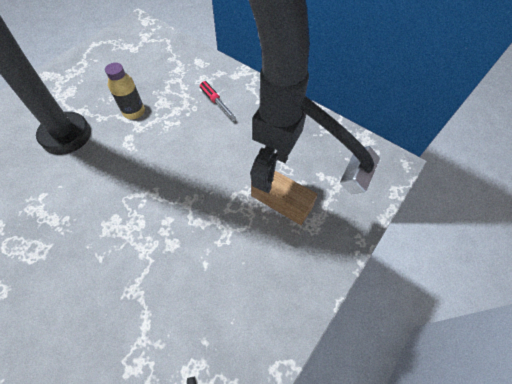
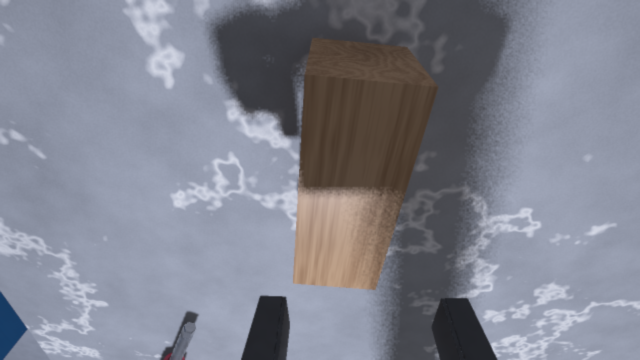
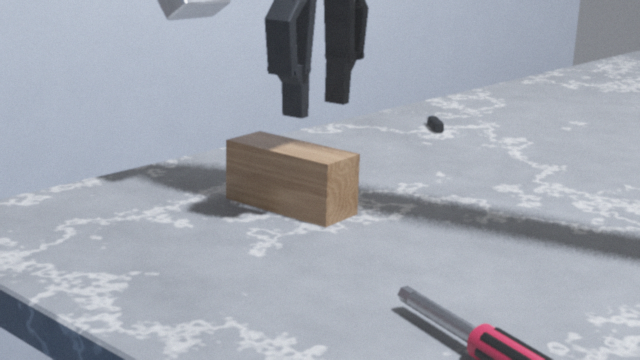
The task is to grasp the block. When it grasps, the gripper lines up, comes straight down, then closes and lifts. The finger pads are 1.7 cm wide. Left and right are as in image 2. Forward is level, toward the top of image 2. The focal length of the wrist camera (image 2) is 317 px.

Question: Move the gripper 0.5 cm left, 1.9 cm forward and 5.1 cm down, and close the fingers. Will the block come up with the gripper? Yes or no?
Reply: Yes

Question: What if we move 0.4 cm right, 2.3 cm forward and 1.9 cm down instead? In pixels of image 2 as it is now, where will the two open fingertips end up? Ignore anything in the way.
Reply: (302, 222) and (446, 223)

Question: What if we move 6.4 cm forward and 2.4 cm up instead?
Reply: (247, 223) and (568, 224)

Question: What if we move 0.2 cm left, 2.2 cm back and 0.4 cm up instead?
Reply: (285, 355) and (419, 357)

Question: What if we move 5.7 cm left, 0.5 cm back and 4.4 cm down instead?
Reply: (177, 226) and (282, 227)

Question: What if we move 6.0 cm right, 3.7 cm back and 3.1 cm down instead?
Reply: (425, 298) and (529, 299)

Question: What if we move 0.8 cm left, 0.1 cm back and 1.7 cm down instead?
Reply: (273, 270) and (402, 272)

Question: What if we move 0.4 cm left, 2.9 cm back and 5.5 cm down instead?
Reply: (296, 246) and (389, 247)

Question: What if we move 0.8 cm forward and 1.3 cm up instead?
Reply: (282, 335) and (453, 338)
